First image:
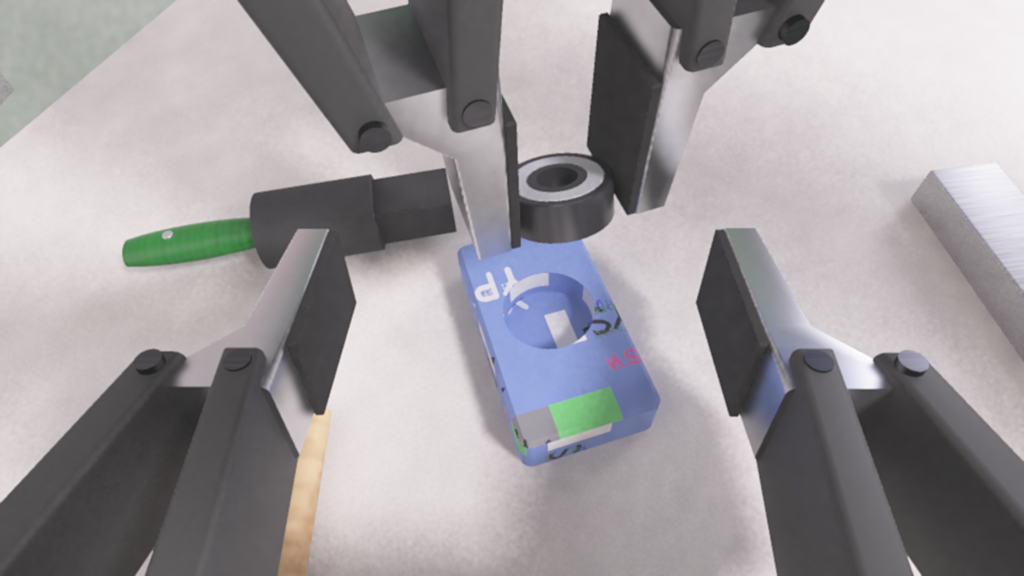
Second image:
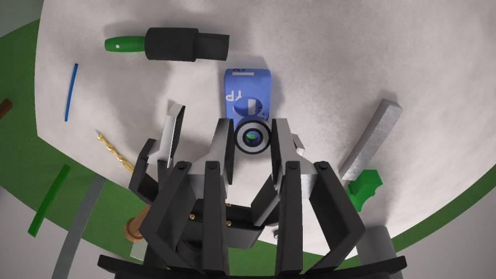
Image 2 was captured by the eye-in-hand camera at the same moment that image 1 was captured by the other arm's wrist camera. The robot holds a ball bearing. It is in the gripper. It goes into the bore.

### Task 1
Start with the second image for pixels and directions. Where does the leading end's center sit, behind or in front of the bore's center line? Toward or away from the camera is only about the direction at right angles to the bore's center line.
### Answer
in front
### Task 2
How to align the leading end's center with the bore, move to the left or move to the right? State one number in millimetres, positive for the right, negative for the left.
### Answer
-3.5
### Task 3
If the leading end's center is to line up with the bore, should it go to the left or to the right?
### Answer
left
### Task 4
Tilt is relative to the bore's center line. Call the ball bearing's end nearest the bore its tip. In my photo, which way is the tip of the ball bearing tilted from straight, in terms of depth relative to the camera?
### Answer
Away from the camera
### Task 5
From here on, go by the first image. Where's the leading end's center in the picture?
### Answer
[560, 213]
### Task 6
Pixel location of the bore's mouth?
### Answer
[548, 309]
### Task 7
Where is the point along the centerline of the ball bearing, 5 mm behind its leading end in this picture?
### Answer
[558, 193]
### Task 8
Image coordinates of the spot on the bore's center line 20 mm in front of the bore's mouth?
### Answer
[548, 261]
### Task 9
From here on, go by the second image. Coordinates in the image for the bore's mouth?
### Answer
[247, 109]
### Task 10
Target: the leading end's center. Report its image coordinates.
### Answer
[252, 132]
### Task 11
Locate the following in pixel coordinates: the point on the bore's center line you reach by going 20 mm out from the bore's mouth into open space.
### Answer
[247, 124]
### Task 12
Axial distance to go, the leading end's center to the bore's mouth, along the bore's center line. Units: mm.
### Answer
32.2 mm
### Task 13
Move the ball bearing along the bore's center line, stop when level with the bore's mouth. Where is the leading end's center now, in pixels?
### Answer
[252, 106]
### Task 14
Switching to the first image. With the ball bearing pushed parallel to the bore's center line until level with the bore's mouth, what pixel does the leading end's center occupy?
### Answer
[557, 297]
